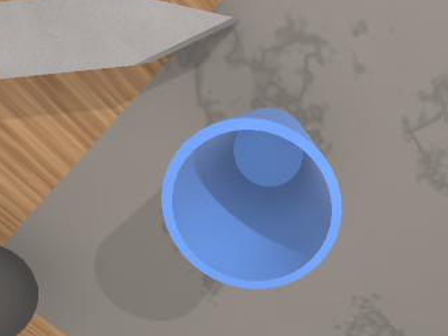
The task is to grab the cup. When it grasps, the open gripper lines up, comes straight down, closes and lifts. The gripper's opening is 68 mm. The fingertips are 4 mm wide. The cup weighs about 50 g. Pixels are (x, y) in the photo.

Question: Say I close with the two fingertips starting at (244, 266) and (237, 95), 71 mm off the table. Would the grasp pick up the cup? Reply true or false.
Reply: true
